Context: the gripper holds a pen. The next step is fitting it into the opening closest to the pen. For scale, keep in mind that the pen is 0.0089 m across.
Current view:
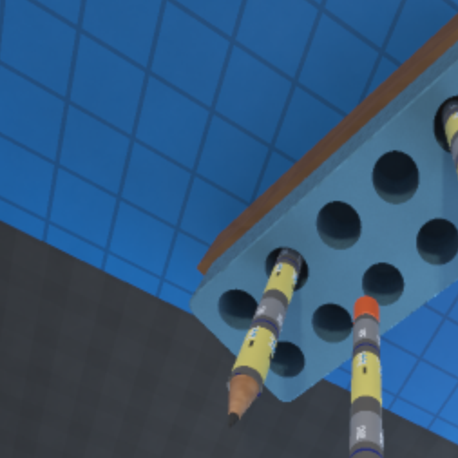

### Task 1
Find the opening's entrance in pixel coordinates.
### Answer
(383, 284)

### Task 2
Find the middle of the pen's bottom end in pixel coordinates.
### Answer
(366, 307)

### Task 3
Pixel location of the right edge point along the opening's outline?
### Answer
(404, 286)

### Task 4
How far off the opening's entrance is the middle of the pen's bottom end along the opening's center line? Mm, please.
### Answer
17.8 mm

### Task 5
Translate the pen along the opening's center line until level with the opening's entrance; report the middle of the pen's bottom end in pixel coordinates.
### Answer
(368, 288)

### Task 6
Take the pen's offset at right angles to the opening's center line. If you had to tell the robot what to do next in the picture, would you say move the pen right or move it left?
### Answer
I'd say move it right.

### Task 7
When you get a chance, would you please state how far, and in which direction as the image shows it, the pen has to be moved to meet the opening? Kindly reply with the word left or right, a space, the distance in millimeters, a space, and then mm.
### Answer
right 5.5 mm

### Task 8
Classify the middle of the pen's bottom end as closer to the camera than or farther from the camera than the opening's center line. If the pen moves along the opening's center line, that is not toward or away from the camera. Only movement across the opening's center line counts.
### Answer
Farther

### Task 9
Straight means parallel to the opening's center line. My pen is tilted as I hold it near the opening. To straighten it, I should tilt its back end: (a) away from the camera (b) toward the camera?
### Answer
b

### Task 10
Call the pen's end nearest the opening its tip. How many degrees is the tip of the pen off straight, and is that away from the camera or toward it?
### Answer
3°, toward the camera

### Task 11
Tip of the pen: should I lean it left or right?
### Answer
Right.

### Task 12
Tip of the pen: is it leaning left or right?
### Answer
Left.
